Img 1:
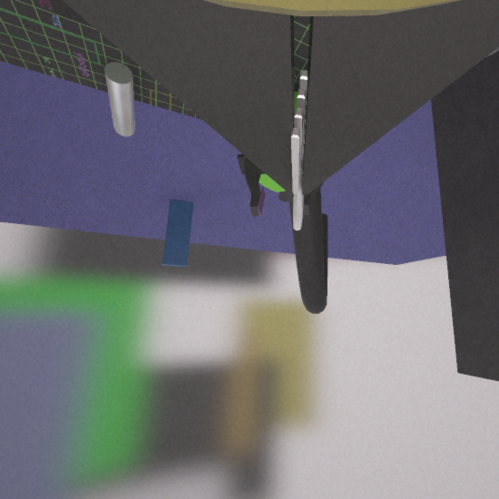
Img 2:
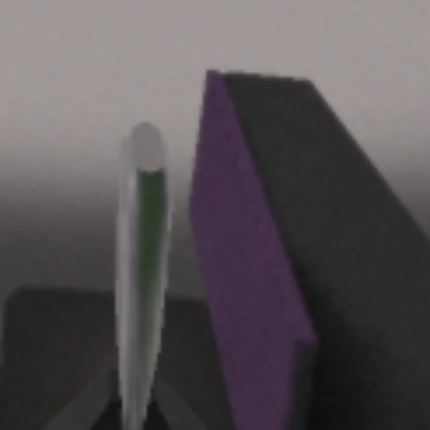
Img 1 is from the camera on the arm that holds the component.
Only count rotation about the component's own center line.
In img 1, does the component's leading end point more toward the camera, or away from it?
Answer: Away
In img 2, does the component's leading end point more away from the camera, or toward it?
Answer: Toward
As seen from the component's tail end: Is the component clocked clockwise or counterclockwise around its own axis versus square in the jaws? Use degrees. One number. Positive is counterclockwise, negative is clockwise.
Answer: -6
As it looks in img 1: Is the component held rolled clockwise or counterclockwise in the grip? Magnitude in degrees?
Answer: Clockwise, 6°
